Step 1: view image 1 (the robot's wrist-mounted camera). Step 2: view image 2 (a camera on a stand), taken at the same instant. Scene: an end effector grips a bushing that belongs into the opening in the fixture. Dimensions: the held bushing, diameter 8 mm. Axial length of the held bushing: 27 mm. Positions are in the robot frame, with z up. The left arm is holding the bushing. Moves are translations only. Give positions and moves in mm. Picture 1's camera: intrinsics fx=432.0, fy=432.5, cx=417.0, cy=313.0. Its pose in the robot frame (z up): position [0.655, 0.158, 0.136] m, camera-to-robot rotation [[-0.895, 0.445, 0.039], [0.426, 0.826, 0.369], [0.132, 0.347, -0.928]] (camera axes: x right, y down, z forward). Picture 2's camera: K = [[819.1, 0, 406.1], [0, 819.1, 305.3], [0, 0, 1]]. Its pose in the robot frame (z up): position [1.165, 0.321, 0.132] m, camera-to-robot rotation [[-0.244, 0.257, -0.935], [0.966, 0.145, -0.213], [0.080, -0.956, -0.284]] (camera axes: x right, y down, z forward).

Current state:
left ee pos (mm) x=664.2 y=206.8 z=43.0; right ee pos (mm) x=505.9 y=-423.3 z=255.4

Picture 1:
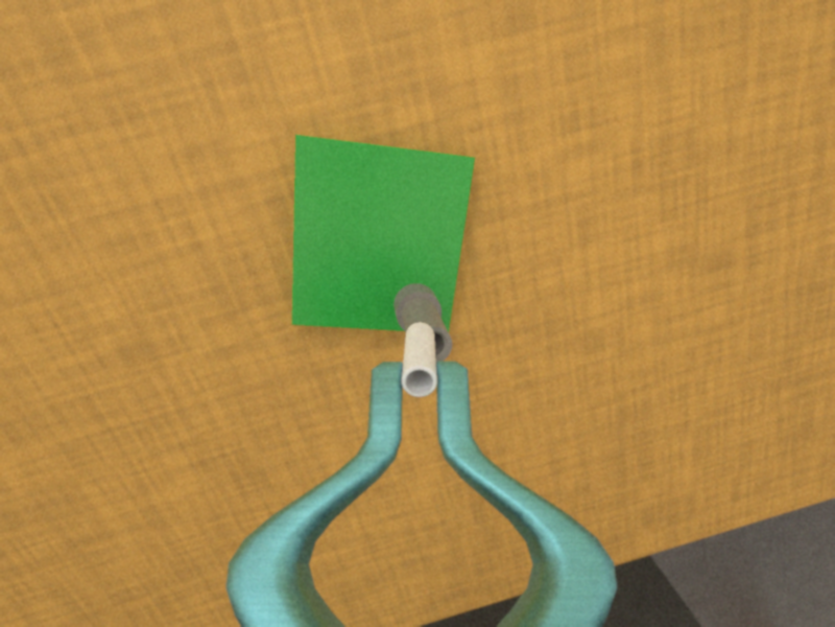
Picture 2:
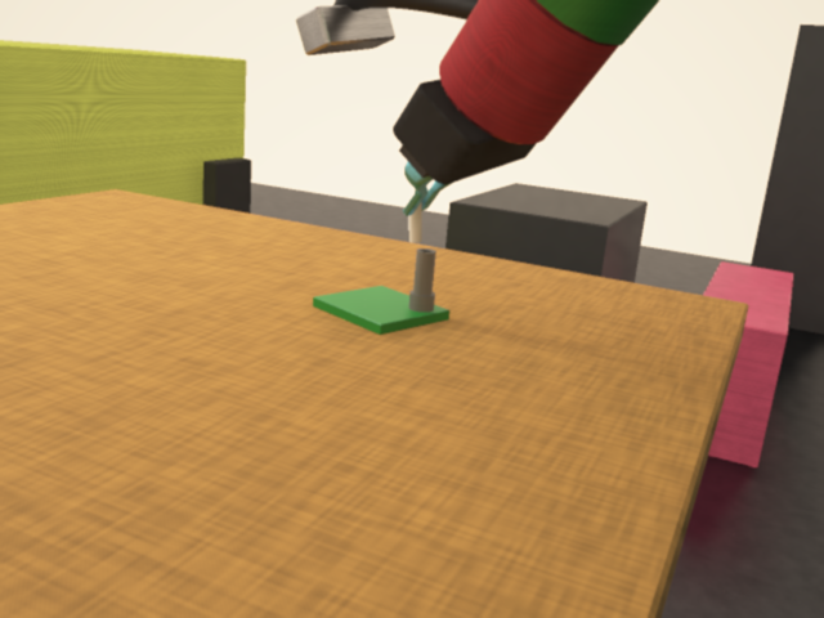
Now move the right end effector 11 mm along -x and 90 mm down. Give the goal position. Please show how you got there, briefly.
Now at x=505.9 y=-423.3 z=255.4
Move by x=-11.0 y=0.0 z=-90.0
x: 505.9 - 11.0 = 494.9
y: -423.3 + 0.0 = -423.3
z: 255.4 - 90.0 = 165.4
Answer: x=494.9 y=-423.3 z=165.4
